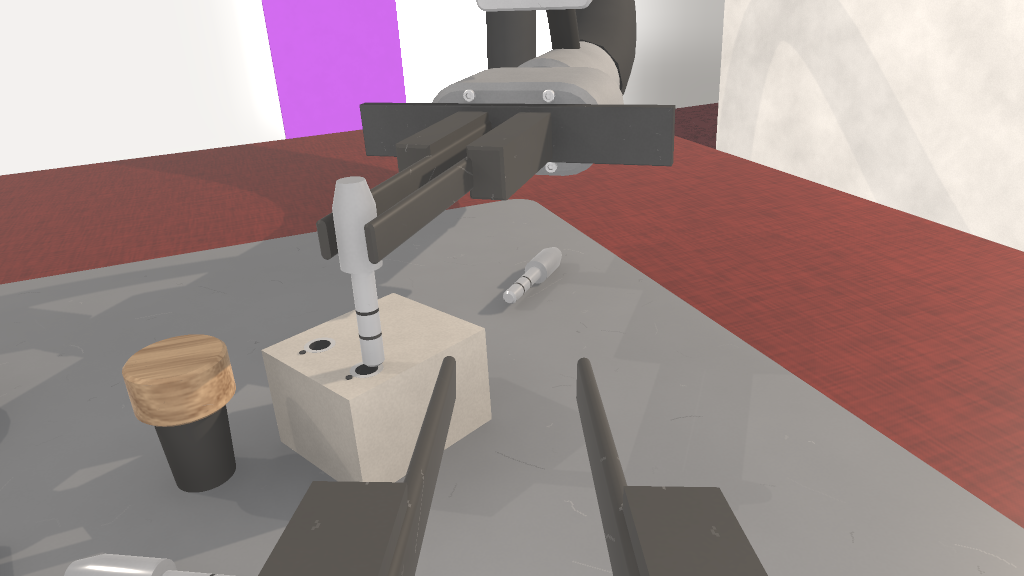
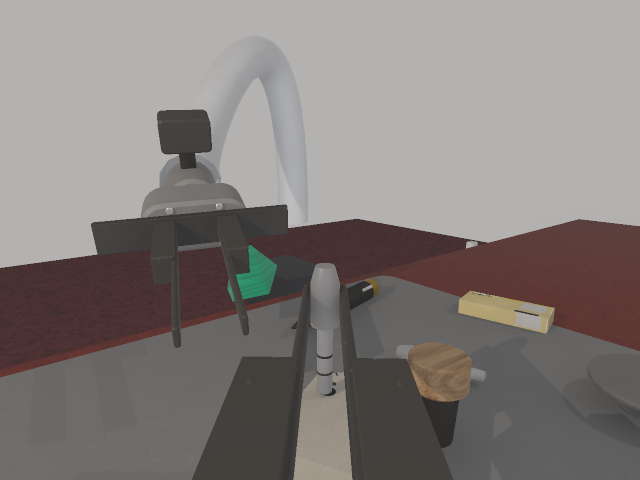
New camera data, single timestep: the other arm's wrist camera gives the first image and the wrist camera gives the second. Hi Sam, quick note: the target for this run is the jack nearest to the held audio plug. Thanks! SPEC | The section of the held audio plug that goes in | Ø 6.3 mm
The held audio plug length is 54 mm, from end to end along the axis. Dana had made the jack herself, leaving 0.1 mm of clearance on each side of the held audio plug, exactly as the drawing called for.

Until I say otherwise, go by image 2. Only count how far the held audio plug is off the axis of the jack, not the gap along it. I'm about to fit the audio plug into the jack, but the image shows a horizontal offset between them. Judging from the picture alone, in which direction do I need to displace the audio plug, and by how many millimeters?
Right, 1.5 mm.
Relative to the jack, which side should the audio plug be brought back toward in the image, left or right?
Right
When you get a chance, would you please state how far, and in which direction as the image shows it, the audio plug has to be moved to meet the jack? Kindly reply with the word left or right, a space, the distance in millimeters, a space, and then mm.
right 1.5 mm
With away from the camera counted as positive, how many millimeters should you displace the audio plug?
1.9 mm
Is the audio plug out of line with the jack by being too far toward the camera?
Yes
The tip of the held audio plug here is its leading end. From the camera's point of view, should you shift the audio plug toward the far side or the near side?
The far side
